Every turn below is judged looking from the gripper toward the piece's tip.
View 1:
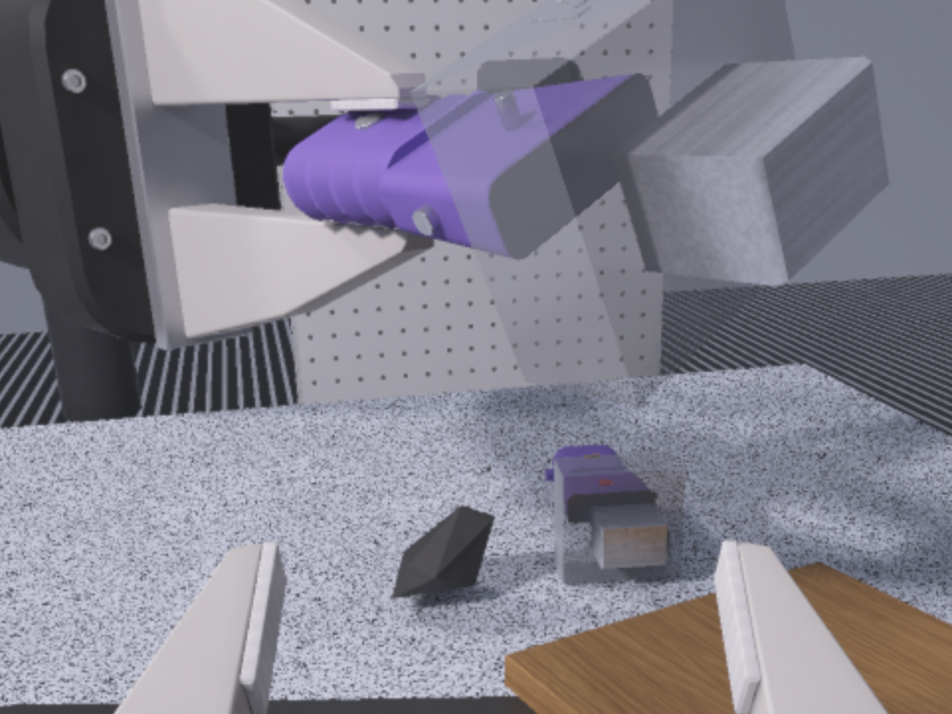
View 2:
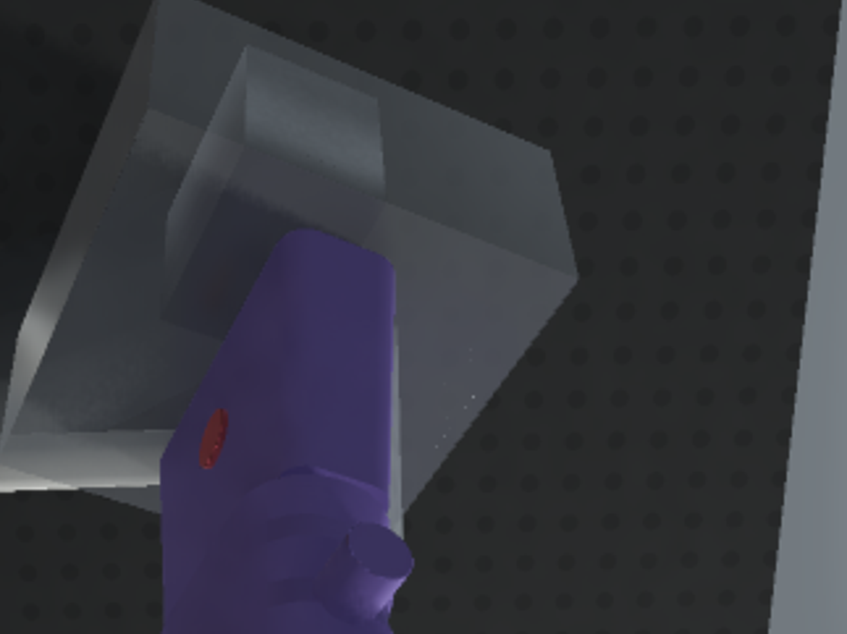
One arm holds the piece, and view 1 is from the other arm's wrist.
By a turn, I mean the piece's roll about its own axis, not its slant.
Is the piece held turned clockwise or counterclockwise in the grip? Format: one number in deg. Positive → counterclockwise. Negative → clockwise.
-24.2
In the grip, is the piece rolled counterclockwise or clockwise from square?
clockwise
